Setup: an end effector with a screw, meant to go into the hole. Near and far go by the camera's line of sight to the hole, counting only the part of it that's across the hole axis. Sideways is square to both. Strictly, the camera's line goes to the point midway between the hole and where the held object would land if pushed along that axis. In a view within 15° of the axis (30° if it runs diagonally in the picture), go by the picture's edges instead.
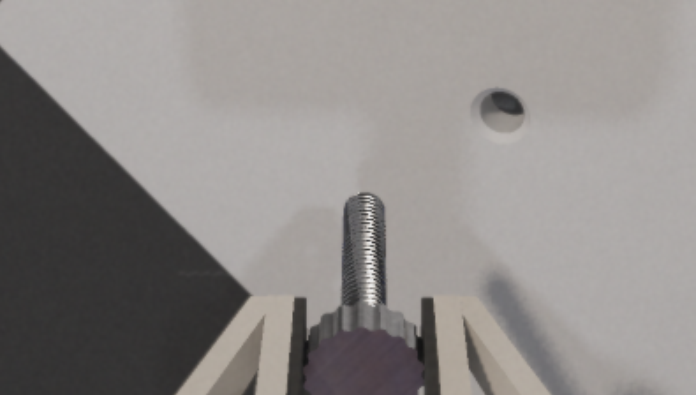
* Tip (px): (364, 208)
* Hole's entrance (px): (500, 116)
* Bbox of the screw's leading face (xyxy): [343, 191, 384, 226]
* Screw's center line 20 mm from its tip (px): (363, 308)
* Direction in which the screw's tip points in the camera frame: [0.00, -0.51, 0.86]
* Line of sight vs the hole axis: 30 degrees
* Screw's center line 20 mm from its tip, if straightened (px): (298, 302)
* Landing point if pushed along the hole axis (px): (452, 83)
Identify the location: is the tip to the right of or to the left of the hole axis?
Left
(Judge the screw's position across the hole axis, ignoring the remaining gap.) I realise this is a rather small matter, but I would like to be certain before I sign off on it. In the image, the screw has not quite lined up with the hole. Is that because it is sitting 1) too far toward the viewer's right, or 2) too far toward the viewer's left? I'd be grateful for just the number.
2
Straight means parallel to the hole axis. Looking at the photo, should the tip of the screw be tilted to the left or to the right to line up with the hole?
To the right.
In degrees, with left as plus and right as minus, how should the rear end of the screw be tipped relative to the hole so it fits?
+18°
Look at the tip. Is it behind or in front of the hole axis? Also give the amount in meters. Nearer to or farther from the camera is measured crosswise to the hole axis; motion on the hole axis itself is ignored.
0.0002 m in front
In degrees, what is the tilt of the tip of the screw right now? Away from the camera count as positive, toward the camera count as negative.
+10°
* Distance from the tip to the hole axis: 0.0081 m
